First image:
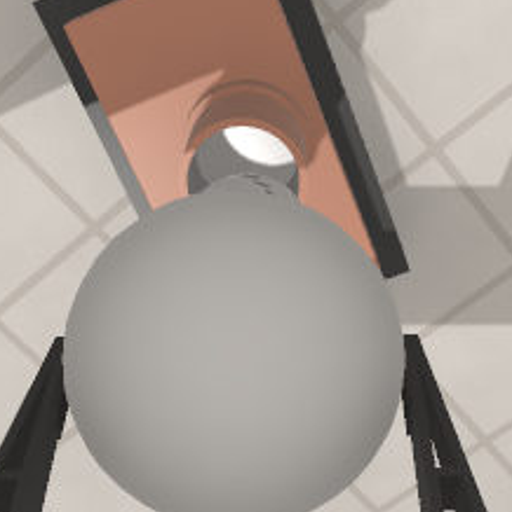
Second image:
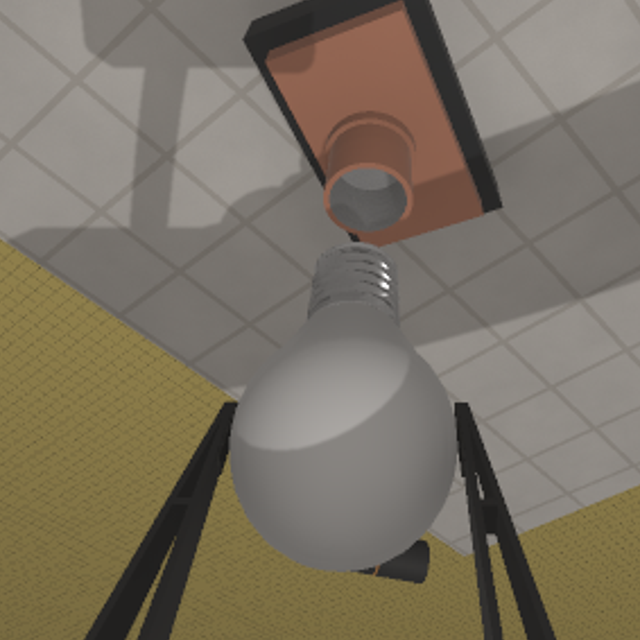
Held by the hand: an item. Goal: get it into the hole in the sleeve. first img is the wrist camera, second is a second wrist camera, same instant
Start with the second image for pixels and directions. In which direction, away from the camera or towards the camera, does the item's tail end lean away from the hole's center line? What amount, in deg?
0°

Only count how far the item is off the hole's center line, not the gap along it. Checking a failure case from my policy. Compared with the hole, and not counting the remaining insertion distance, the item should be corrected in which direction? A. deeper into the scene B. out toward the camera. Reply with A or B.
B

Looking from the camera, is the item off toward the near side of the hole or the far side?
Far side

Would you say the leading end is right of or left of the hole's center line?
Left

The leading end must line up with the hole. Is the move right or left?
Right
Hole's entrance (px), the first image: (243, 182)
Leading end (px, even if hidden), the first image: (247, 231)
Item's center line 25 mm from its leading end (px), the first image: (243, 279)
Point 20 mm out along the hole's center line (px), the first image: (240, 209)
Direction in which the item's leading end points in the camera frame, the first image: [-0.01, -0.46, 0.89]
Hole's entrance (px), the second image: (368, 200)
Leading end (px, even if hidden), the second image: (356, 272)
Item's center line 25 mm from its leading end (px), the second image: (352, 335)
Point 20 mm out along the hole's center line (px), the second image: (366, 237)
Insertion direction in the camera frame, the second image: [0.01, -0.54, 0.84]
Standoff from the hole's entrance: 36.2 mm
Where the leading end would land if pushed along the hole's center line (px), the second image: (361, 202)
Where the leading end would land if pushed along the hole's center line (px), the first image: (252, 179)

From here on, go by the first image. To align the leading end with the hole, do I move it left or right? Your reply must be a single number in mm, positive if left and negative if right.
2.2
